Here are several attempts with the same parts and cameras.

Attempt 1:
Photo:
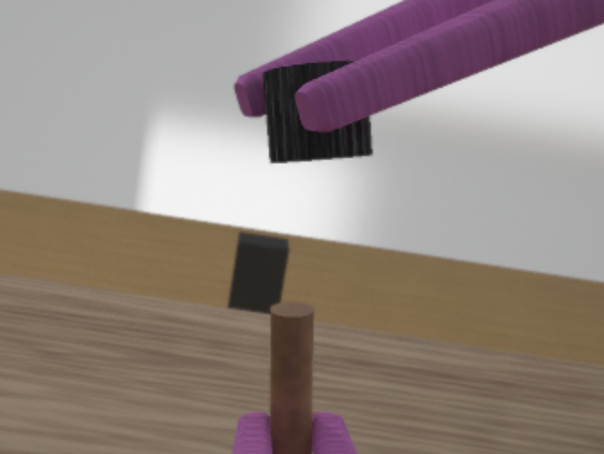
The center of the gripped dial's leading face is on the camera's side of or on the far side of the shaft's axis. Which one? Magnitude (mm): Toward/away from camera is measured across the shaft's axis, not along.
Far side, 3 mm
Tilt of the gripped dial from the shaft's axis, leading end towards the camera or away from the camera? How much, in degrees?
Towards, 9°
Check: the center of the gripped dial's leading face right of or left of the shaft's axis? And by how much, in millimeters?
Right, 4 mm
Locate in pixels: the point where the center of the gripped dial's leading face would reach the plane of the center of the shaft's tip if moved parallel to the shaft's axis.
(318, 303)

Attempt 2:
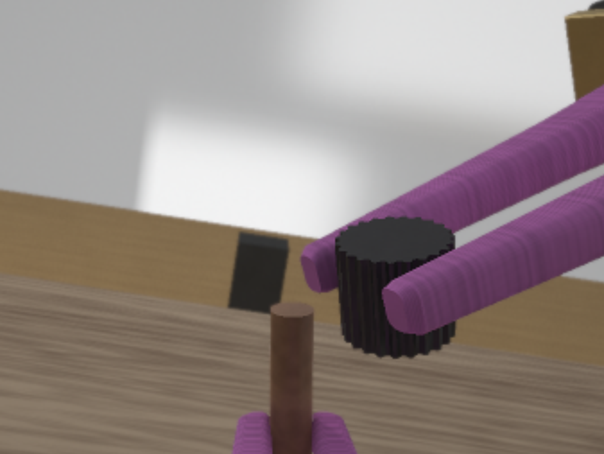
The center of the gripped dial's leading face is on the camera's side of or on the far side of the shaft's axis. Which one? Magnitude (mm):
Camera's side, 13 mm
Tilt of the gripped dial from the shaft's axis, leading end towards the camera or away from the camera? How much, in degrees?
Away, 8°
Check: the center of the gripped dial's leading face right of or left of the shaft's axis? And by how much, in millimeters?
Right, 16 mm
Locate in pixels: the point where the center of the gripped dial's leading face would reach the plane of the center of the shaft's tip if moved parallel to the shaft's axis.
(397, 343)

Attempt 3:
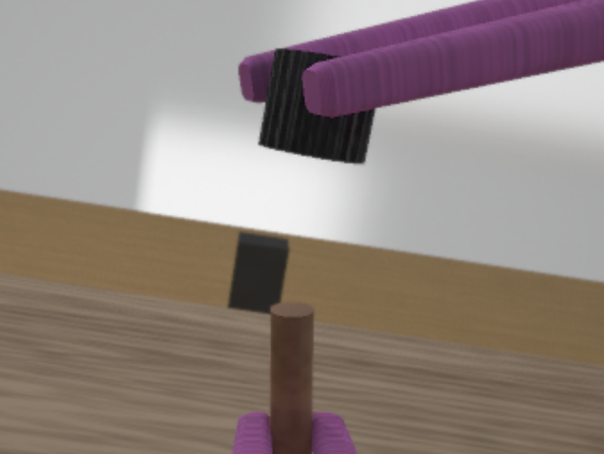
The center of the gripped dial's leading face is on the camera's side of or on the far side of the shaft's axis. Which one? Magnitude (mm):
Camera's side, 3 mm
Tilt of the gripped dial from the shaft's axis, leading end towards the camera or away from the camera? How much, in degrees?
Towards, 5°
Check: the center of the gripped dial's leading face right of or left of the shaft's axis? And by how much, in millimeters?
Right, 3 mm
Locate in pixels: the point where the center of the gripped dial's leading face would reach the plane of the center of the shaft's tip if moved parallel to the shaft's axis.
(308, 316)

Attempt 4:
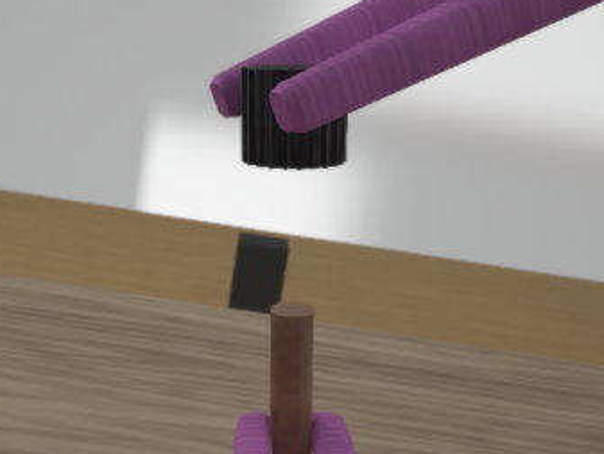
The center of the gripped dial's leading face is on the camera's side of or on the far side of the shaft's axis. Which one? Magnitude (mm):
0 mm
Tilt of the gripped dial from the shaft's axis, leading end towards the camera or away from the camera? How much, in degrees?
0°
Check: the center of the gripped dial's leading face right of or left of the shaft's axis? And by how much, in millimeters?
0 mm
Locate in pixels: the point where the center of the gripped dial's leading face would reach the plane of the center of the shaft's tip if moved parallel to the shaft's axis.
(292, 309)

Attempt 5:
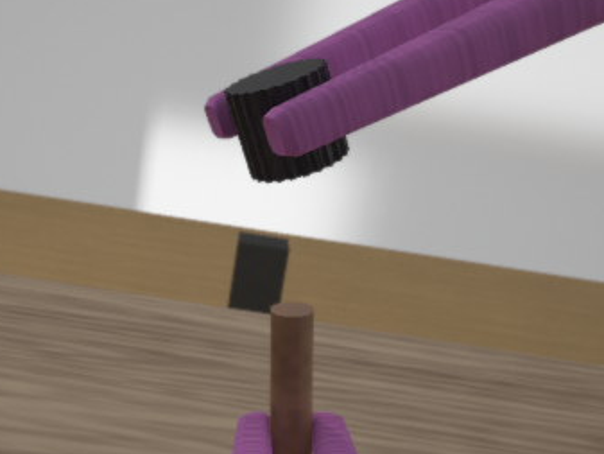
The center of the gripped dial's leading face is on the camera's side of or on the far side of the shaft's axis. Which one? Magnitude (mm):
Far side, 3 mm
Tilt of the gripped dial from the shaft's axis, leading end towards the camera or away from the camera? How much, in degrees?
Away, 8°
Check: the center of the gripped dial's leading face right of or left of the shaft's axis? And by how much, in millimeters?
Right, 1 mm
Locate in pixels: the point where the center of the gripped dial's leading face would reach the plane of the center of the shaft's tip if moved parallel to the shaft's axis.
(297, 303)

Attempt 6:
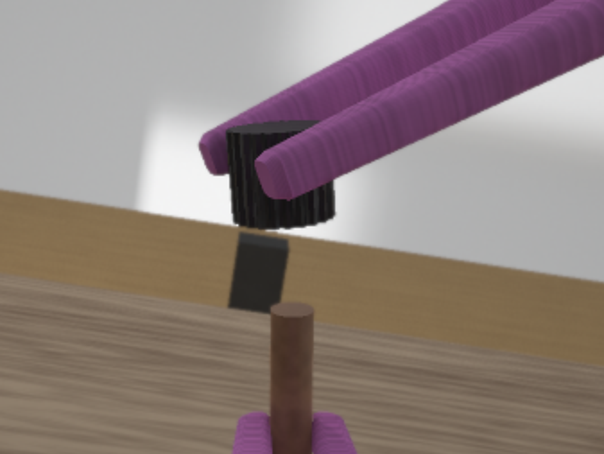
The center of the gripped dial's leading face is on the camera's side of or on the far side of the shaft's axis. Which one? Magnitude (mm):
Camera's side, 1 mm
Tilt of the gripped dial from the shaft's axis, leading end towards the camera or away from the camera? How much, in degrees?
0°
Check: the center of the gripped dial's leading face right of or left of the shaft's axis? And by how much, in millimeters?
Left, 1 mm
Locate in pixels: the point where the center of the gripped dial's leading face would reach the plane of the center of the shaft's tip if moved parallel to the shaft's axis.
(283, 310)

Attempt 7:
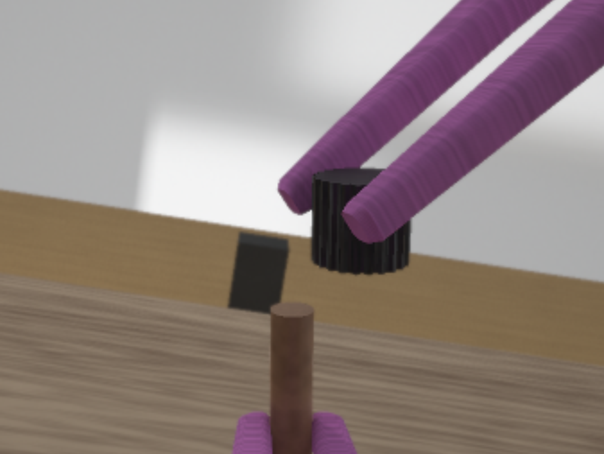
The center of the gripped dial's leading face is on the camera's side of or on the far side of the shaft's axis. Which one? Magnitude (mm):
Far side, 7 mm
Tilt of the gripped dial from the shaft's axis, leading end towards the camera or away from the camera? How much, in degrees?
0°
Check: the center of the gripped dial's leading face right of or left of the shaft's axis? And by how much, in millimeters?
Right, 11 mm
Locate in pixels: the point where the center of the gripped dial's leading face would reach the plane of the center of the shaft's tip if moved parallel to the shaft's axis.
(358, 298)

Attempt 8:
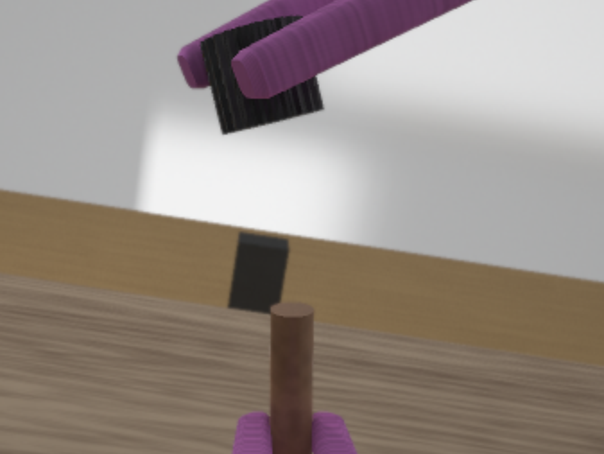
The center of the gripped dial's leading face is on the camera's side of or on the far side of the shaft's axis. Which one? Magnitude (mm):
Far side, 1 mm
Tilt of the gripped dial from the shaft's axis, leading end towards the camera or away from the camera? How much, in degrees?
Towards, 7°
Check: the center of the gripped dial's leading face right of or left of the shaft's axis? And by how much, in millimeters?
Left, 3 mm
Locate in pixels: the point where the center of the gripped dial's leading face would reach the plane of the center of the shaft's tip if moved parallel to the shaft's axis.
(272, 306)
